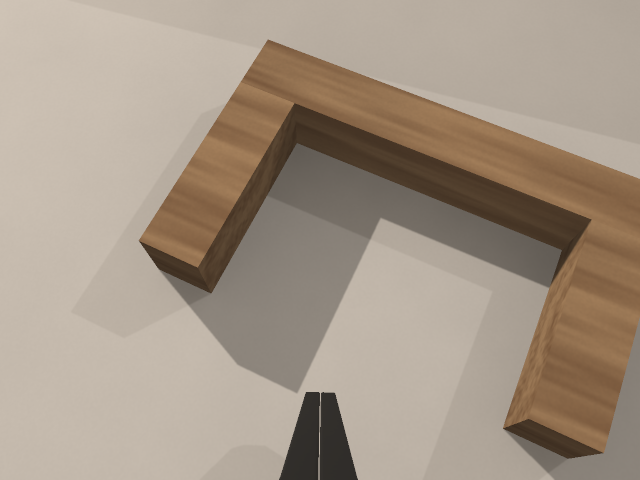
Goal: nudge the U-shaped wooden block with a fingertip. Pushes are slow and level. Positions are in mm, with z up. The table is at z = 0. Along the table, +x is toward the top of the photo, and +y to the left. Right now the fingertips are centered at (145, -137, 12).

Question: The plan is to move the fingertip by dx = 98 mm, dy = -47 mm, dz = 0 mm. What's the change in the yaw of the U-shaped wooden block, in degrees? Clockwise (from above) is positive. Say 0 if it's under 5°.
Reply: 0
